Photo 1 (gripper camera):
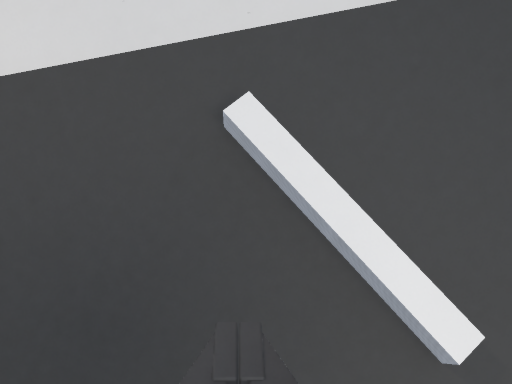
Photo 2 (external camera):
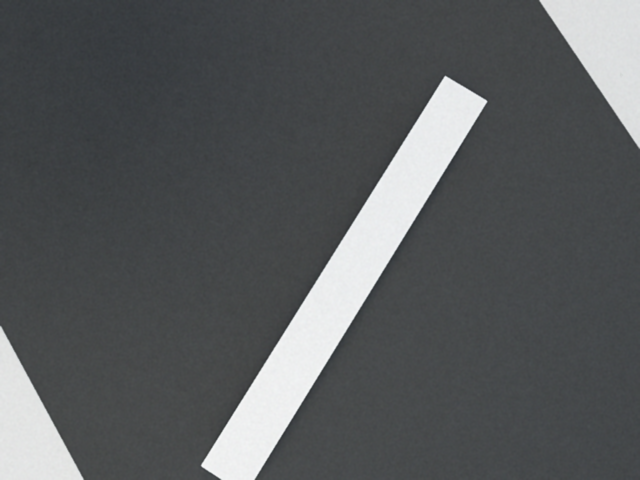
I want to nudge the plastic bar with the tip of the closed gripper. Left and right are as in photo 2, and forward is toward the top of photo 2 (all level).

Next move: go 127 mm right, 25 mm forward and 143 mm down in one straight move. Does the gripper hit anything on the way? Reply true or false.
true
